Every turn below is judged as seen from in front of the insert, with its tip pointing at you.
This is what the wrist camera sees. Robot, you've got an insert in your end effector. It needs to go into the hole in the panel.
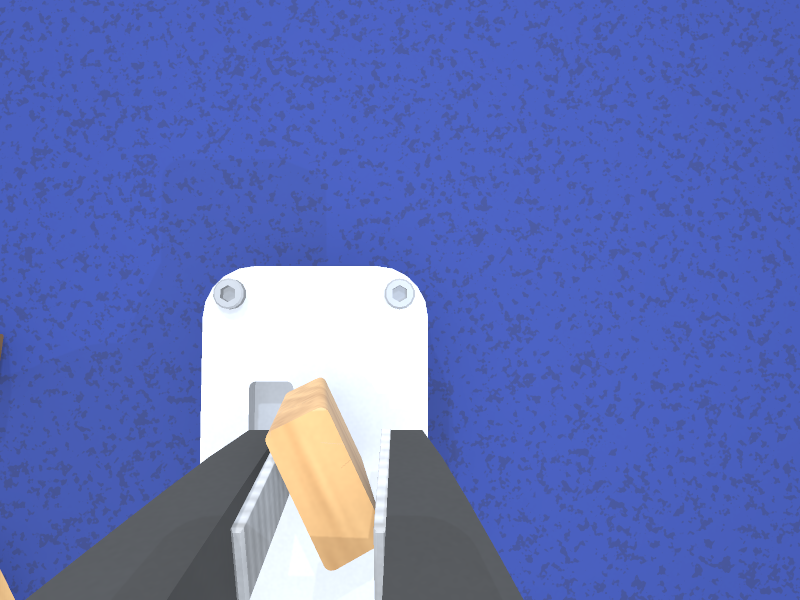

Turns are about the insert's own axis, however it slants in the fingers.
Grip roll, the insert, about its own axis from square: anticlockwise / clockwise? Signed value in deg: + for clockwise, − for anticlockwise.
25
